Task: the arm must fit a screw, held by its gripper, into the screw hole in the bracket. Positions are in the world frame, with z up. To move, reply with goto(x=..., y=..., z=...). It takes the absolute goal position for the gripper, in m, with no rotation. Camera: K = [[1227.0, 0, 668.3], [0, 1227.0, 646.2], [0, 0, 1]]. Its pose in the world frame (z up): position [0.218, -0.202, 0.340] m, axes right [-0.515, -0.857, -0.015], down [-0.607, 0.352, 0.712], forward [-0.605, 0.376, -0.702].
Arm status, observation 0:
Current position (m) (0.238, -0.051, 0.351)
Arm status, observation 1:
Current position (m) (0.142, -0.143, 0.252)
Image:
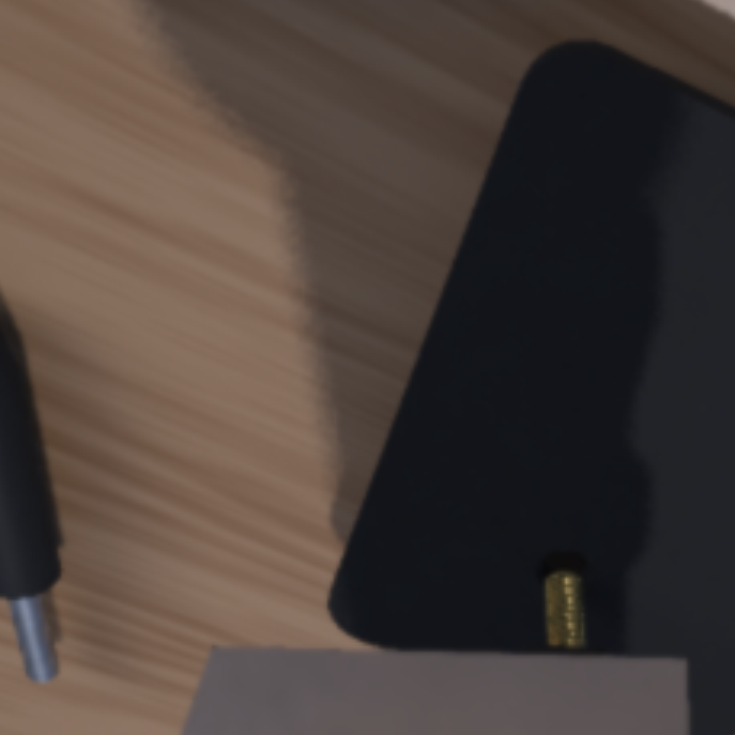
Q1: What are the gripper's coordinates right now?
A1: (0.142, -0.143, 0.252)
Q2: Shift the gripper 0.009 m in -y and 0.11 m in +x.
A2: goto(x=0.252, y=-0.152, z=0.252)
